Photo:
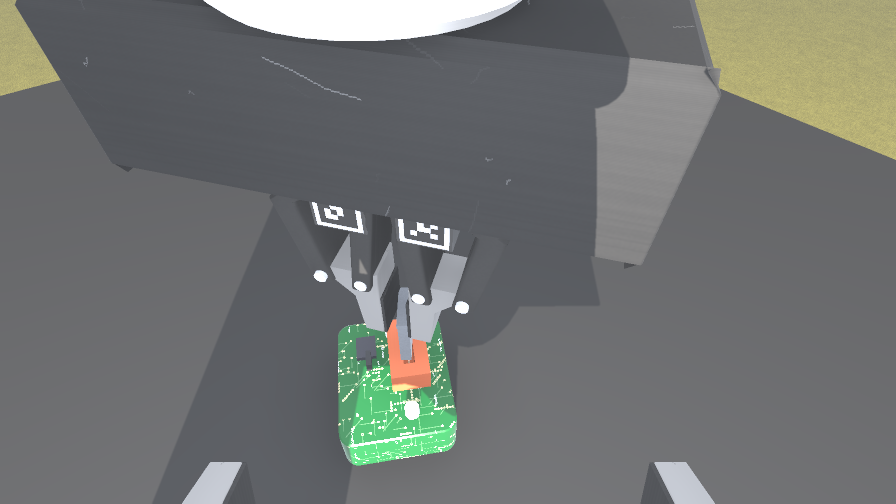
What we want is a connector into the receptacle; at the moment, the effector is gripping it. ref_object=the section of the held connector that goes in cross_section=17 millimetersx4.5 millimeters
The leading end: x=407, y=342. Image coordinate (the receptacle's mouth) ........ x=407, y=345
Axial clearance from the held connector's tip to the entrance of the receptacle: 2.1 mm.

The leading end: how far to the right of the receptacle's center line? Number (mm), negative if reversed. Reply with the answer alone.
0
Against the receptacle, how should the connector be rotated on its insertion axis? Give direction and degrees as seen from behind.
Anticlockwise 9°
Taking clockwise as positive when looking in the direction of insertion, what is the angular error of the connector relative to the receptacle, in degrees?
9°
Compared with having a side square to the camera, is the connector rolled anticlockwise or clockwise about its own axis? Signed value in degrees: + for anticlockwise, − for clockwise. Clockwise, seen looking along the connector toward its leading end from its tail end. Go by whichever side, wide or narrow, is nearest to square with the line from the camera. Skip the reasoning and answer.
-7
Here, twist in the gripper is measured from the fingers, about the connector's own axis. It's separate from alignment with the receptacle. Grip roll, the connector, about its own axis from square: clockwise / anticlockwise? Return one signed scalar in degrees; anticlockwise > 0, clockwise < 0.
+16
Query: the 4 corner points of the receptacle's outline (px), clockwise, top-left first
x=399, y=329, x=410, y=328, x=415, y=362, x=403, y=364
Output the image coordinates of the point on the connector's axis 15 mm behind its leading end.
x=405, y=323
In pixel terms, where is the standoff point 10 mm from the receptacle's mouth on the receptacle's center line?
x=406, y=332
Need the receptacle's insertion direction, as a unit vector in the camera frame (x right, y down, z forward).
[-0.01, 0.69, 0.72]
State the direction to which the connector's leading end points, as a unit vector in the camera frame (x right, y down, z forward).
[-0.01, 0.69, 0.72]
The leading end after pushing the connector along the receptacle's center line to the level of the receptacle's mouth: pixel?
x=407, y=345
